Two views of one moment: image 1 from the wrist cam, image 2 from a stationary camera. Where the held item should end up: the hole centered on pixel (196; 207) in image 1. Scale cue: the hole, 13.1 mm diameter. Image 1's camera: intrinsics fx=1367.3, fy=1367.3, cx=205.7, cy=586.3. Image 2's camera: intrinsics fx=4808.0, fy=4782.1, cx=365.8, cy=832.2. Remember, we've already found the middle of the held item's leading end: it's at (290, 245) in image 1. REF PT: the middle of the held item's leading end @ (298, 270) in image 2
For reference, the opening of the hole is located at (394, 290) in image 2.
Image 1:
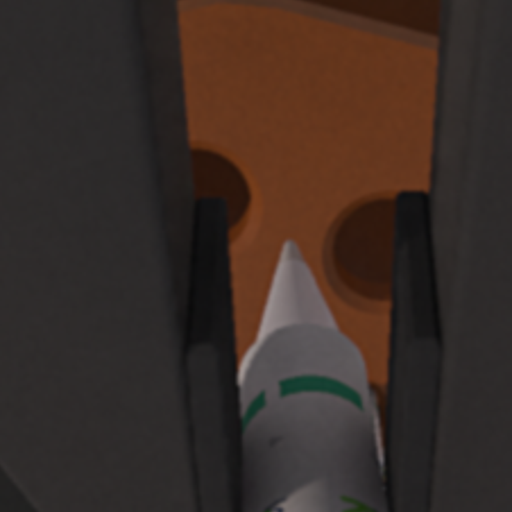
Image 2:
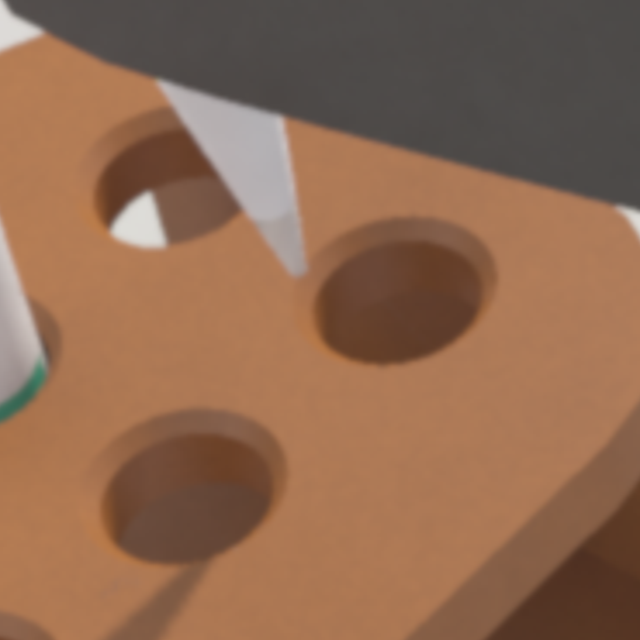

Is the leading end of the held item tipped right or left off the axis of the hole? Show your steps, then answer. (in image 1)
Leading end at (290, 245)
30 mm back along its center line: (303, 390)
If it were straight, that would be at (291, 366)
The difference has a component of 14.6 px right
At about 10.72 px/mm, that's 14.6 / 10.72 = 1.4 mm
Its tail end leans asin(1.4 / 30) = 3° that way, so its leading end points left
So: Left
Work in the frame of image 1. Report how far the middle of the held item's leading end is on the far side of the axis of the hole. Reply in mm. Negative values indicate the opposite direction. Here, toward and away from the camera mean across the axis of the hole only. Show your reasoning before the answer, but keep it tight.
Image 1: leading end at (290, 245), hole at (196, 207)
Image 2: leading end at (298, 270), hole at (394, 290)
Let g be the gap along the axis, d the offset away from image 1's camera, and s the offset to the right in image 1
s ≈ 11.0 mm
In image 1 it looks 2.4 mm out along the axis: 0.34 g + 0.93 d - 0.09 s = 2.4
In image 2 it looks 3.1 mm out along the axis: 0.72 g + 0.46 d - 0.52 s = 3.1
Solving: g = 12.9 mm, d = -1.1 mm
So: -1.1
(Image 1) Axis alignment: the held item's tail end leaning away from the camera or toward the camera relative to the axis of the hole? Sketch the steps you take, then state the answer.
If it were straight, the held item would be seen about 21° from end-on
It's seen about 26° from end-on
Its tail end leans 26 - 21 = 5° away from the camera, so its leading end points toward the camera
So: Away
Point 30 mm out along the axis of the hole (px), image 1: (180, 311)
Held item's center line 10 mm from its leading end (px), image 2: (258, 172)
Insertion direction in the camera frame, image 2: [0.18, 0.61, 0.77]
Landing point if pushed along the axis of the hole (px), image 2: (331, 393)
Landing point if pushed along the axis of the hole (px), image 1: (289, 203)
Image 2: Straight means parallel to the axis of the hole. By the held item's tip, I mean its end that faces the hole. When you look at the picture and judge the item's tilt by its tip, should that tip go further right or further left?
The tip should go further left.
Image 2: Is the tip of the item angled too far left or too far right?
Too far right
